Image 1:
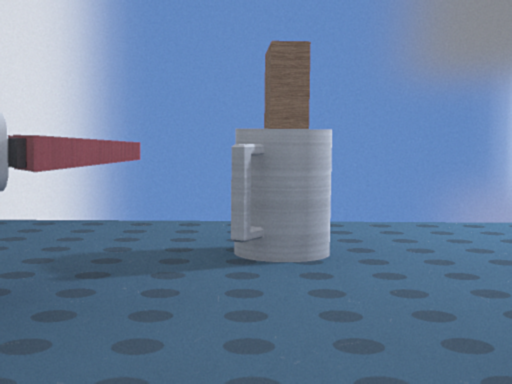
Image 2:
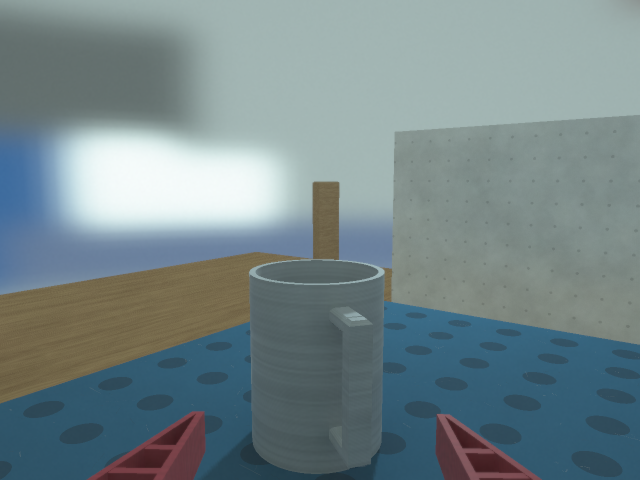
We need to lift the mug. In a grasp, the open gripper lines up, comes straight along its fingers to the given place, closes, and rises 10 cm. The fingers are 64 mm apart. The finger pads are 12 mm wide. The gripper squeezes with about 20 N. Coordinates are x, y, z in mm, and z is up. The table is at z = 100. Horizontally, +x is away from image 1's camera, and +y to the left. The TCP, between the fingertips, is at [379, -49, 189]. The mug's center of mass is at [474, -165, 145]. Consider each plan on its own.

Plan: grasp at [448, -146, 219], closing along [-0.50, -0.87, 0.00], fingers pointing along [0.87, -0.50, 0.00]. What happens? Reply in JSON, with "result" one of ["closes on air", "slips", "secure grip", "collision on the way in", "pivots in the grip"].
{"result": "closes on air"}

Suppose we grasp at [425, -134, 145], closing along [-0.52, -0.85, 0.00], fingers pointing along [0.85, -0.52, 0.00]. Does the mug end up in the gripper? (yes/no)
yes

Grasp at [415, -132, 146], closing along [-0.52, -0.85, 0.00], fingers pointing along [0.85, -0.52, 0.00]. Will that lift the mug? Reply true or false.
false
